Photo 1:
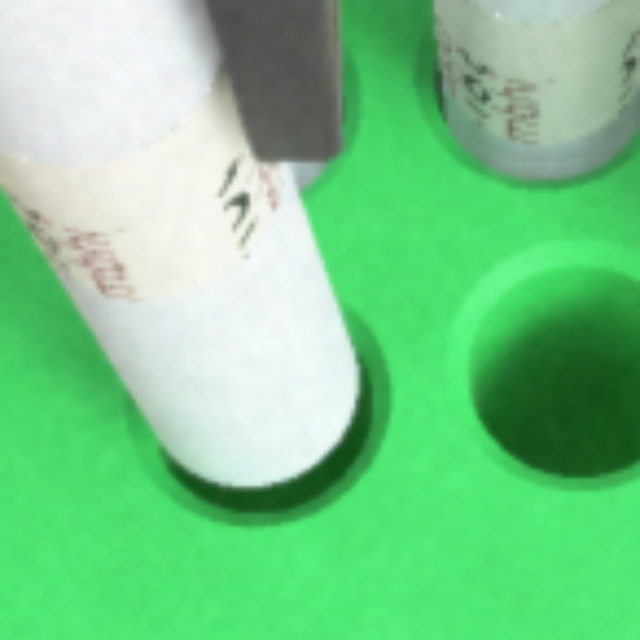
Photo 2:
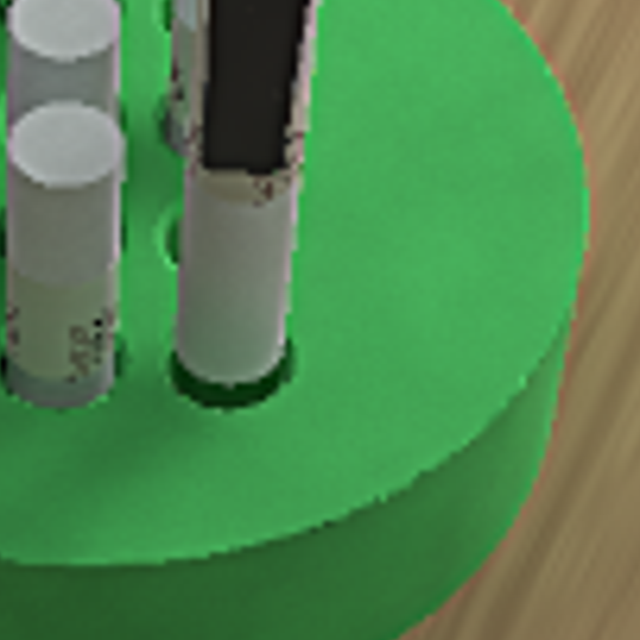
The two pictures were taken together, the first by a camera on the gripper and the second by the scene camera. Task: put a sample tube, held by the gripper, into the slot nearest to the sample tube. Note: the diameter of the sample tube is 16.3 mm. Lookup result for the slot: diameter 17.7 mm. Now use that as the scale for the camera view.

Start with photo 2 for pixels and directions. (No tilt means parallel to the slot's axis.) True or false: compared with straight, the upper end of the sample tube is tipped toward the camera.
True
